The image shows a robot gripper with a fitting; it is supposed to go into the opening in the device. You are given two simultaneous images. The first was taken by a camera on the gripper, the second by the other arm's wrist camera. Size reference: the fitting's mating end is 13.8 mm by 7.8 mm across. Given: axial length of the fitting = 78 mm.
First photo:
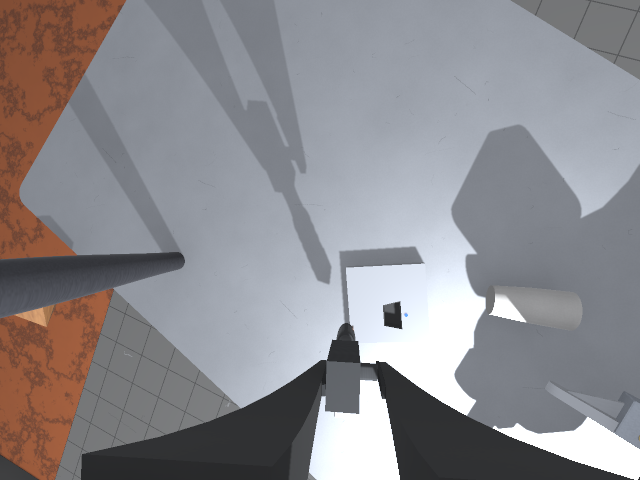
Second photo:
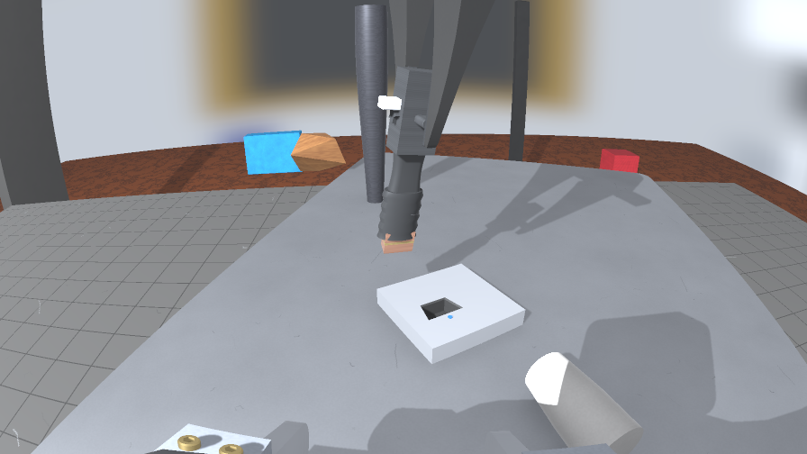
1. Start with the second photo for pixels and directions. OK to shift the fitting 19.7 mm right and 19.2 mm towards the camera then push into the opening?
No. Swing the fitting's tail end 9° left and 3° away from the camera, pivoting on its leading end. Twist it 5° counterclockwise, as seen from its tail end. Then make that move, and guide it straight in.
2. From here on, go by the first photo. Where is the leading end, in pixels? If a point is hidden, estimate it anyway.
[346, 337]
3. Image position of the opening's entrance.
[392, 315]
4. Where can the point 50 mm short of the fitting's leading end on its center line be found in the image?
[344, 362]
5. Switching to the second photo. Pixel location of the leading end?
[394, 248]
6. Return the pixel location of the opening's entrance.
[439, 307]
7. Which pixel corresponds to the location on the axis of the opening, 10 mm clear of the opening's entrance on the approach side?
[440, 287]
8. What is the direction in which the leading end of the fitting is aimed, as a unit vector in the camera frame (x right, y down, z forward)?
[-0.14, 0.89, 0.44]
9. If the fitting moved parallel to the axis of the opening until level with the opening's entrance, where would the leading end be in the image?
[395, 283]
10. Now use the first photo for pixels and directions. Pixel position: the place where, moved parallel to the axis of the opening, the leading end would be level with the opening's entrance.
[349, 327]
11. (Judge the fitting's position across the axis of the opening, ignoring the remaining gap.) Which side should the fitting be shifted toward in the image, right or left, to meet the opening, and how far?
Right, 24.1 mm
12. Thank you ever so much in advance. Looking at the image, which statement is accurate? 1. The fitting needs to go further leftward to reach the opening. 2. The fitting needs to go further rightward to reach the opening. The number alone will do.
2
